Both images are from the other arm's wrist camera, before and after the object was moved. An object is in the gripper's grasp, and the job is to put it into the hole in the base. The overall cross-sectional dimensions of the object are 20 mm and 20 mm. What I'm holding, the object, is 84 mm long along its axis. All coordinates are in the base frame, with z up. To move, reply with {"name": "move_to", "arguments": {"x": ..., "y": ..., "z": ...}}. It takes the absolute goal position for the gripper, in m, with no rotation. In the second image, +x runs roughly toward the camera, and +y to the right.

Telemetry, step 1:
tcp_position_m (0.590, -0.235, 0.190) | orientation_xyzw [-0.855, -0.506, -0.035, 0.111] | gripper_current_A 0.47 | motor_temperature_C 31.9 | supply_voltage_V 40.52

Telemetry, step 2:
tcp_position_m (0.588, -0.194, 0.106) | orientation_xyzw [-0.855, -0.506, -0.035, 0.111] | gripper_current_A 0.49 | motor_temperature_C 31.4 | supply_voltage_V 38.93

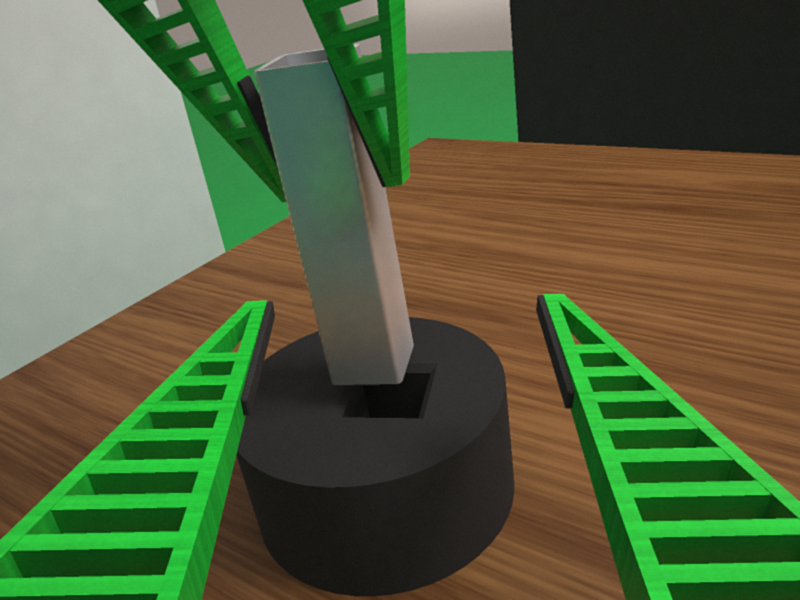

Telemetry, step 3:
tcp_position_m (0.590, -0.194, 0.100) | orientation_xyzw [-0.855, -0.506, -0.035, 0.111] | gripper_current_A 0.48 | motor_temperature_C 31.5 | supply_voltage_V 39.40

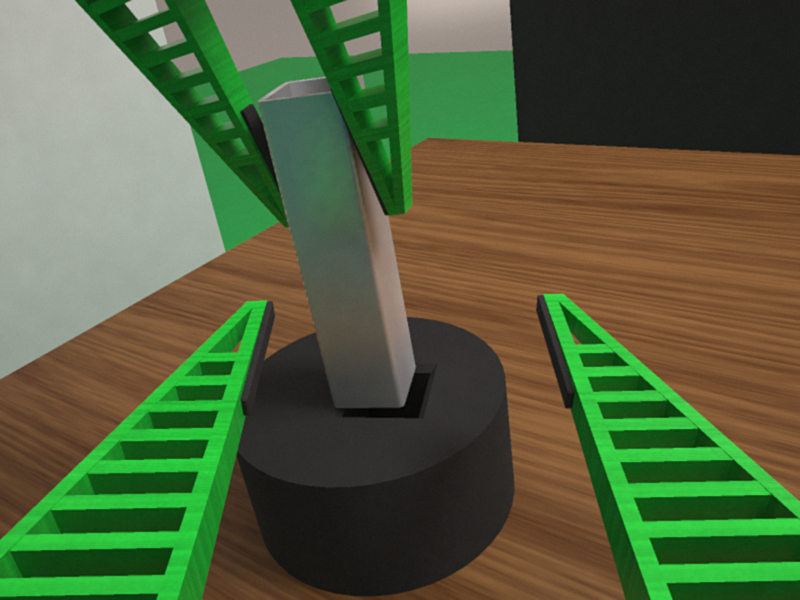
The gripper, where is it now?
(0.590, -0.194, 0.100)
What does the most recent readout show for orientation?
[-0.855, -0.506, -0.035, 0.111]
